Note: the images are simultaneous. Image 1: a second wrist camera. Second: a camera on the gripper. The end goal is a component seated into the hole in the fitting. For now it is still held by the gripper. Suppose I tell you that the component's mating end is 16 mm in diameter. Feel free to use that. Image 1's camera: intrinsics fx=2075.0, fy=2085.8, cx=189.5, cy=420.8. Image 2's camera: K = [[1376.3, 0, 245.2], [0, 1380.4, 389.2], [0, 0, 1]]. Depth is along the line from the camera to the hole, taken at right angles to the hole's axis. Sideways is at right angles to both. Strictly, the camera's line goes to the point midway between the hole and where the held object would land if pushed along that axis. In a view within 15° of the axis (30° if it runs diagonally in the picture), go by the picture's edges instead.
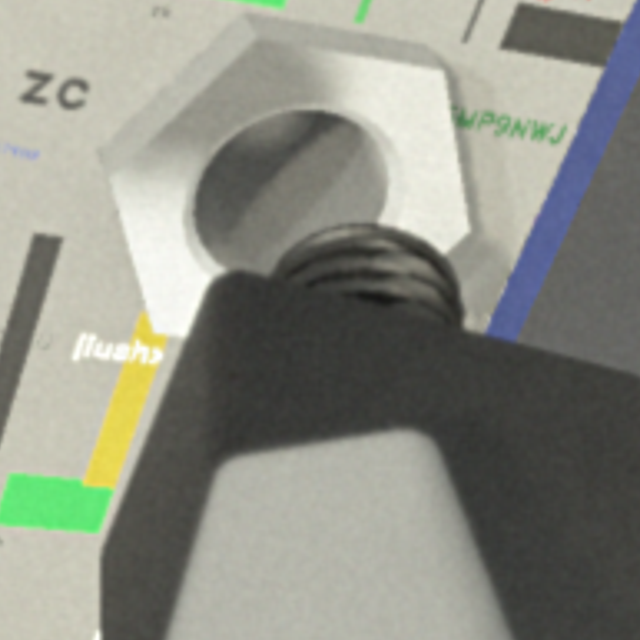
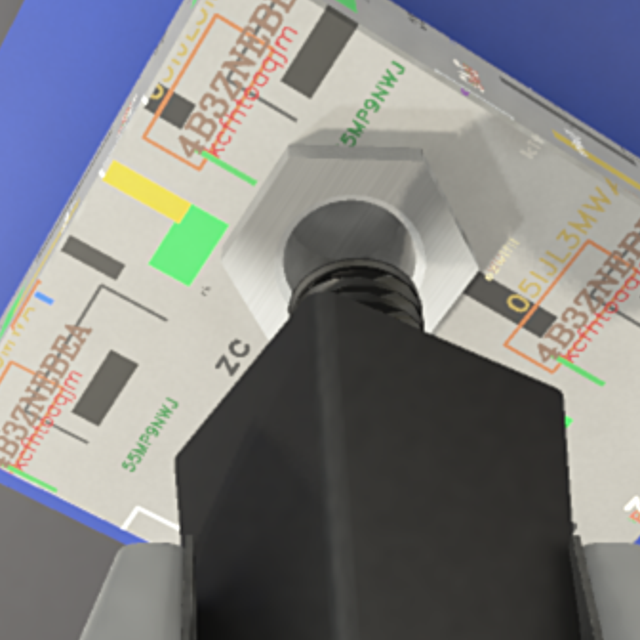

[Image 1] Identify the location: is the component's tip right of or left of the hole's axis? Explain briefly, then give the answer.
Tip at [362, 296], hole at [295, 205]
Gap along the axis ≈ 14.2 mm
Pushed straight in, it lands at [314, 199]
Its miss has a component of 20.5 px right
Scale that way ≈ 12.02 px/mm
Offset = 20.5 / 12.02 = 1.7 mm
So: right
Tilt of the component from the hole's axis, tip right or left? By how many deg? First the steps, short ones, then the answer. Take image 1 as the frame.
Tip at [362, 296]
10 mm back along its center line: [362, 384]
If it were straight, that would be at [400, 373]
The difference has a component of 38.7 px left
At about 13.41 px/mm, that's 38.7 / 13.41 = 2.9 mm
Its back end leans asin(2.9 / 10) = 17° that way, so its tip points right
So: 17° right
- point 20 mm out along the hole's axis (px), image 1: [362, 347]
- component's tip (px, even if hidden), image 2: [354, 303]
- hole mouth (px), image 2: [349, 265]
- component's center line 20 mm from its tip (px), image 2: [363, 432]
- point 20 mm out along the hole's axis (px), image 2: [356, 340]
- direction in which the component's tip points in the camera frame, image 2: [0.00, -0.73, 0.68]
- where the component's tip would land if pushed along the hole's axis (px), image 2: [350, 253]
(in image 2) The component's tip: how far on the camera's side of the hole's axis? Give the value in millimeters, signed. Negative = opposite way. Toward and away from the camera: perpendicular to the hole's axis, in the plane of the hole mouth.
1.7
